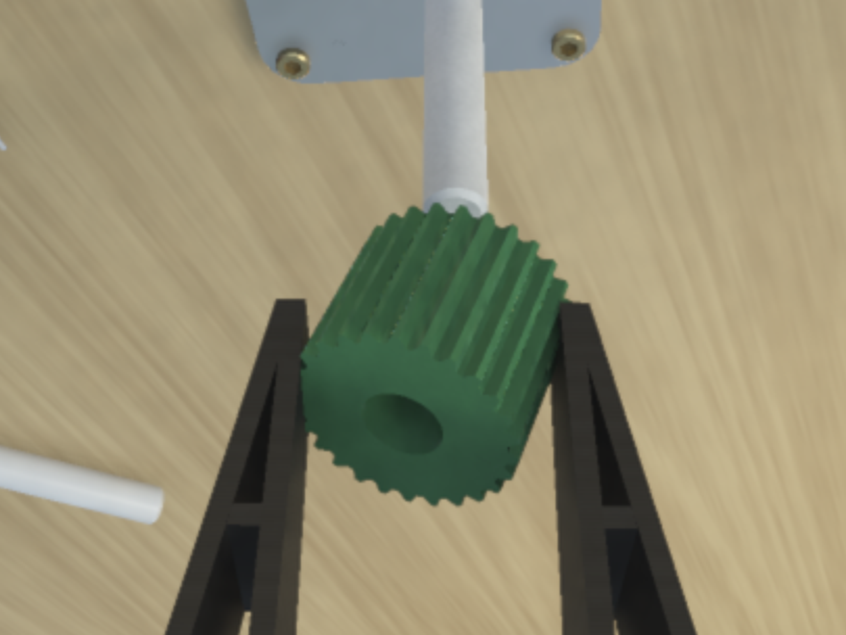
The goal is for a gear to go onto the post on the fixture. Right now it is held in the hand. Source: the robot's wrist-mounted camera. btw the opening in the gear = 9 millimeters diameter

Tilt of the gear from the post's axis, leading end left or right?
right
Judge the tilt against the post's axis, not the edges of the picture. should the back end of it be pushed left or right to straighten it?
right
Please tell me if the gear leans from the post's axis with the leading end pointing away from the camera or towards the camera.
away
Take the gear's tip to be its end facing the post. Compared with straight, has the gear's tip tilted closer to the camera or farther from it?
Farther from the camera.
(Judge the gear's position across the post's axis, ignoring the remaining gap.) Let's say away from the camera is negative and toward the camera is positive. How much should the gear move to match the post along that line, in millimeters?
+0.6 mm
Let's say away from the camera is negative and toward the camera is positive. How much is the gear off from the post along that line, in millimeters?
-0.6 mm
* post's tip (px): (455, 215)
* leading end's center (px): (465, 291)
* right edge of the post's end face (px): (481, 214)
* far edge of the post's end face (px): (455, 232)
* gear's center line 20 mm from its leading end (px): (405, 417)
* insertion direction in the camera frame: [0.00, -0.78, 0.63]
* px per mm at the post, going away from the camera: 5.7
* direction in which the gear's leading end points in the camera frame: [0.32, -0.65, 0.69]
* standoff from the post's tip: 11.2 mm
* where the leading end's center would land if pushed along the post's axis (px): (464, 218)
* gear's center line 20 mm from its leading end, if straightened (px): (467, 440)
